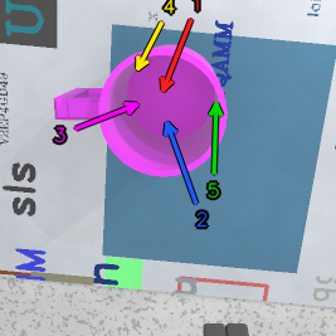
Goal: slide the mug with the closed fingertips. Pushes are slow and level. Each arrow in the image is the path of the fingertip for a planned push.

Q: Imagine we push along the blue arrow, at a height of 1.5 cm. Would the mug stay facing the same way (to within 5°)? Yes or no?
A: Yes
